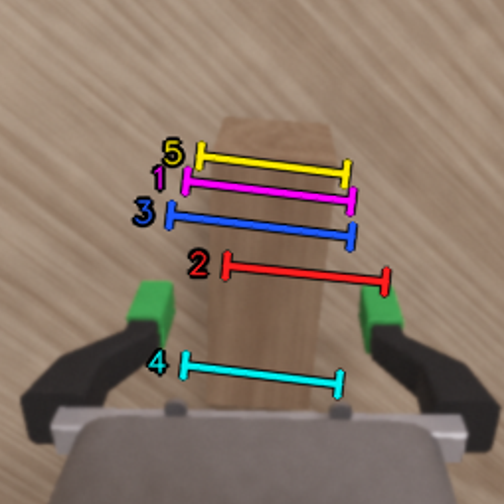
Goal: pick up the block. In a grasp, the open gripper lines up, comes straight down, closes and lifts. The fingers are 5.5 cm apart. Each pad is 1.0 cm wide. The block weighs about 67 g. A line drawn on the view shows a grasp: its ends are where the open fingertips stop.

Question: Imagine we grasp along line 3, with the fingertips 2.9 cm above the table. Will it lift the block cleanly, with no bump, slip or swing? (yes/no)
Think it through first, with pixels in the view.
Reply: Open fingertips: (170, 215) and (351, 236)
Way in: clear.
The fingers overlap it by 0.7 cm from their tips.
Width at the pads: 3.5 cm
Once gripped, the pads press on it about 5° from head-on.
Weight: about 67 g
Center of mass: (267, 264), 2.0 cm horizontally from the middle of where it's gripped
The pads can hold that.
Answer: yes
